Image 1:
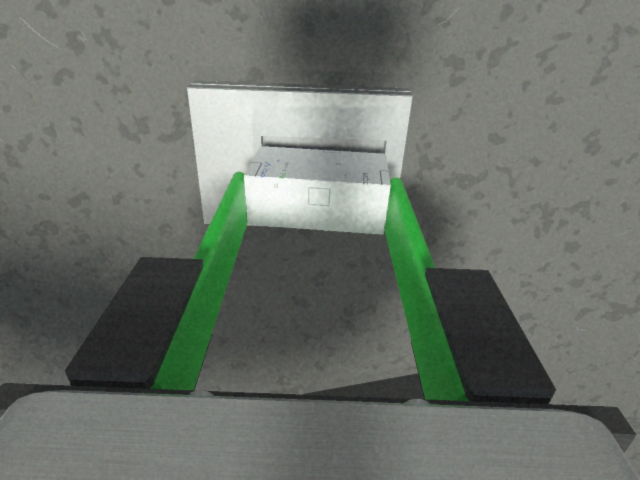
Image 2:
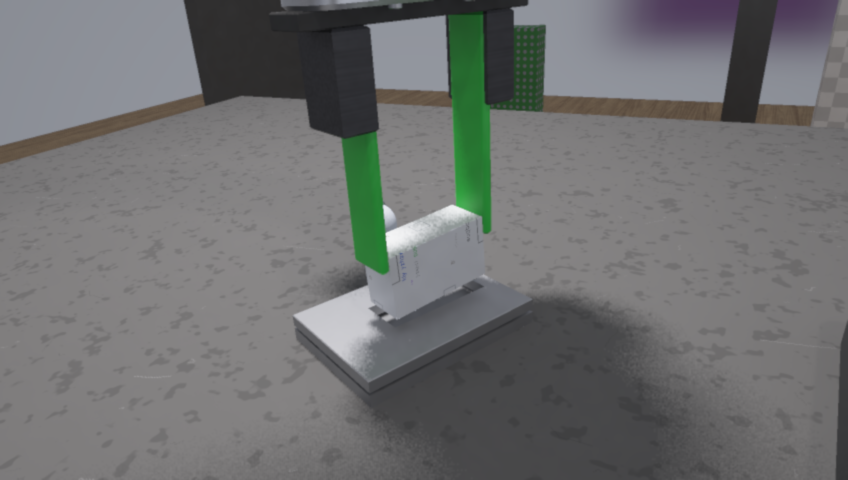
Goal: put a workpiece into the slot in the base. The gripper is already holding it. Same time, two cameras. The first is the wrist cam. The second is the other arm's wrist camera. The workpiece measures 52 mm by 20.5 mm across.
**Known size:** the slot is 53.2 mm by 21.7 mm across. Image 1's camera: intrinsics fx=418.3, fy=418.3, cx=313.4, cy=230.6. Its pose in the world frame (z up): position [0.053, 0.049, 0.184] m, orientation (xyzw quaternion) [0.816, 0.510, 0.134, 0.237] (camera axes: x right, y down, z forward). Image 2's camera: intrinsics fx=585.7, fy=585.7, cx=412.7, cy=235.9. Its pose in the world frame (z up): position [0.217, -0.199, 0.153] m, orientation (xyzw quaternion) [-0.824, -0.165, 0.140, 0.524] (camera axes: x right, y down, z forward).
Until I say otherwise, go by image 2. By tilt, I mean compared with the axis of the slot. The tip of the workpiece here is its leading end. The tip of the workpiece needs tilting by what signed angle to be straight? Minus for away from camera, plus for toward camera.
+2°
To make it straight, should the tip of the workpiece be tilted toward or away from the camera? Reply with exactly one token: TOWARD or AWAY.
TOWARD
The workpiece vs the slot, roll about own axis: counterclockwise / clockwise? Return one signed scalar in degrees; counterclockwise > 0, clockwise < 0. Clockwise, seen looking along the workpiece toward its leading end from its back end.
0
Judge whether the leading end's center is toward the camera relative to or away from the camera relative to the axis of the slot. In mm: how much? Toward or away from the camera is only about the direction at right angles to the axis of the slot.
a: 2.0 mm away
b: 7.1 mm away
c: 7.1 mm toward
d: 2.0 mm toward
d
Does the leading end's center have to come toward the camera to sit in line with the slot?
no
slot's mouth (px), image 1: (322, 162)
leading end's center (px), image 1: (321, 172)
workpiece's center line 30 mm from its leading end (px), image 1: (315, 205)
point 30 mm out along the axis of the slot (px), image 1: (322, 192)
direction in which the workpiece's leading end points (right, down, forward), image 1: [0.09, -0.52, 0.85]
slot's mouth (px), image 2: (427, 297)
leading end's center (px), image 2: (429, 287)
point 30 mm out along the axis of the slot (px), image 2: (424, 239)
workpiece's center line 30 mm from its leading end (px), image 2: (422, 230)
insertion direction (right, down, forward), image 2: [0.06, 0.91, 0.41]
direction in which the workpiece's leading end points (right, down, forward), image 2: [0.11, 0.89, 0.45]
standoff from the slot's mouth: 6.2 mm
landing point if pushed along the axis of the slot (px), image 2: (429, 299)
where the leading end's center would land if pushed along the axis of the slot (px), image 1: (321, 166)
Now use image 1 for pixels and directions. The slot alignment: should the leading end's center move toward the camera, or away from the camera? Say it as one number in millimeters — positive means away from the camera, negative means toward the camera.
-2.3
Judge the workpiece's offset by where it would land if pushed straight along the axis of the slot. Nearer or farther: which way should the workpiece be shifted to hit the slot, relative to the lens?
Nearer
